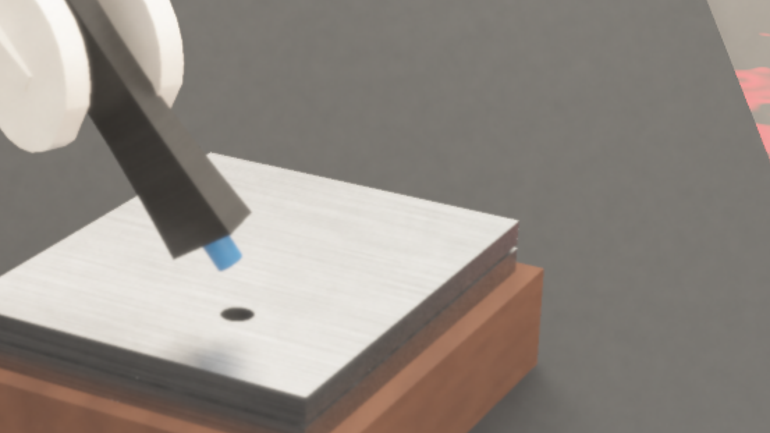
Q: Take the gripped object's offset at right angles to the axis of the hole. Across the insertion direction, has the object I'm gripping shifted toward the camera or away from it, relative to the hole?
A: It has shifted away from the camera.

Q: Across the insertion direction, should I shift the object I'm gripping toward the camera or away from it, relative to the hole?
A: I should shift it toward the camera.

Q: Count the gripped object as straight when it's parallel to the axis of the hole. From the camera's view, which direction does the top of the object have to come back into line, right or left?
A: Right

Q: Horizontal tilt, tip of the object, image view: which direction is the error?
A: Right

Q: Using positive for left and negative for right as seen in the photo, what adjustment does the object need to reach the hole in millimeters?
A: -0.9 mm

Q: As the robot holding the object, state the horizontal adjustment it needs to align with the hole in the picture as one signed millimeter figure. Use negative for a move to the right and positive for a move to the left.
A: -0.9 mm

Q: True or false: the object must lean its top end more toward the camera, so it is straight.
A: True

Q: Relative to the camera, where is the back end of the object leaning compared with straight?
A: Away from the camera
